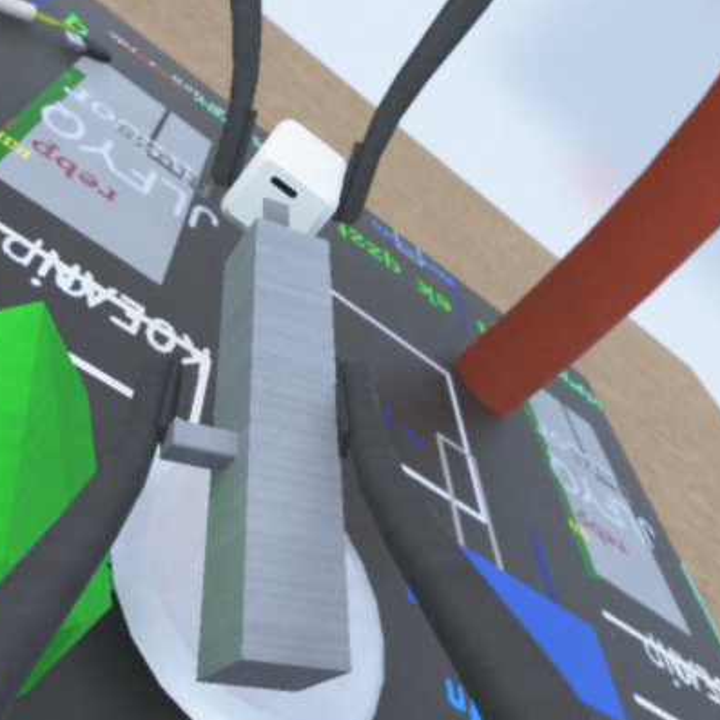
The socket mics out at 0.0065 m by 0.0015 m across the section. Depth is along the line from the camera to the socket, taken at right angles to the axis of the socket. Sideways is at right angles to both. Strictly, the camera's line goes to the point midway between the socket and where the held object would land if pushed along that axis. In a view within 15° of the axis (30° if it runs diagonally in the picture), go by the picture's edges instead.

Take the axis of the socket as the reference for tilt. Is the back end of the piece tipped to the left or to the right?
right
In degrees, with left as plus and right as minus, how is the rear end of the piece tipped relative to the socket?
-18°
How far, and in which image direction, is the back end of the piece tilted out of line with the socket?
18° to the right
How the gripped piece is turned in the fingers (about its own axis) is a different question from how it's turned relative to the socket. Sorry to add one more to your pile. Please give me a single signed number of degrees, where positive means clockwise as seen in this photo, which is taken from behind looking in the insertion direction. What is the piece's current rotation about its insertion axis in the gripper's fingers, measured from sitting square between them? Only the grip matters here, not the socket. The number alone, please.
24
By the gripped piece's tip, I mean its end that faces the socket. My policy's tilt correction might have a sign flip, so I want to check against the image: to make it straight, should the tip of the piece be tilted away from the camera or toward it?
The tip should be tilted away from the camera.
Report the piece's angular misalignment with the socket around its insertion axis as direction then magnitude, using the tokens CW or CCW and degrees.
CCW 8
